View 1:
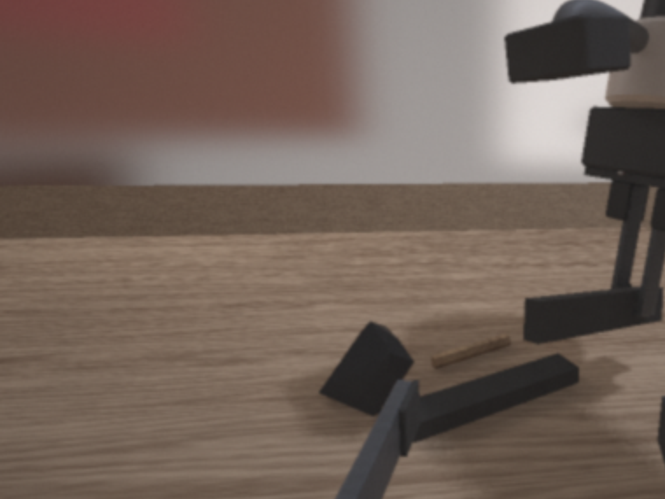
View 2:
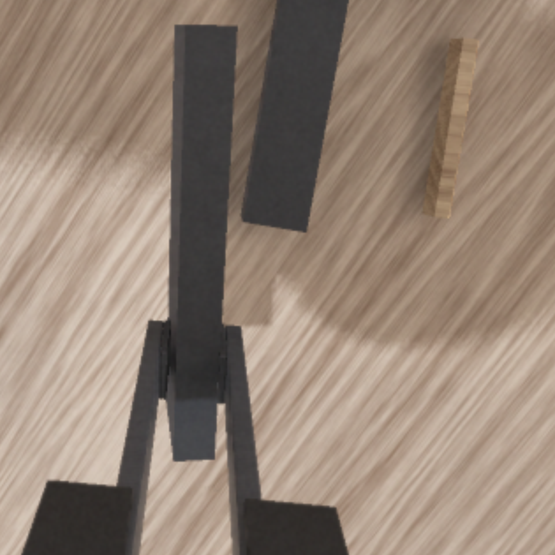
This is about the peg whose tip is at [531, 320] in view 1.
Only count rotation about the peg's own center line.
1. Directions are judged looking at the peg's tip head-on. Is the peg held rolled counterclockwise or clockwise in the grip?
counterclockwise
